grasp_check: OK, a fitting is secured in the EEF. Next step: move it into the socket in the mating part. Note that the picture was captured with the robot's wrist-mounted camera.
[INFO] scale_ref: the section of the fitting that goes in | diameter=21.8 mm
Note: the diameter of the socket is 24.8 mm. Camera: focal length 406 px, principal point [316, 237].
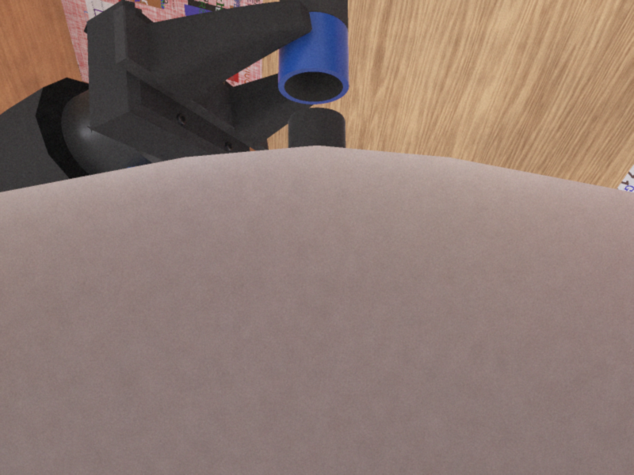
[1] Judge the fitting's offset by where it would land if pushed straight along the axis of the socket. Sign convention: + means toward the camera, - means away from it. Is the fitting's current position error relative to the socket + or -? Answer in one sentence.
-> The error is +.
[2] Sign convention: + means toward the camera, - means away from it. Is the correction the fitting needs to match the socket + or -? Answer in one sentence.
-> The correction is -.
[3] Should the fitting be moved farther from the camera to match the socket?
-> Yes
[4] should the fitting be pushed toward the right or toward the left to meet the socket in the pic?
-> toward the left
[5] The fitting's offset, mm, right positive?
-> 1 mm
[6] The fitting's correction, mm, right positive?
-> -1 mm
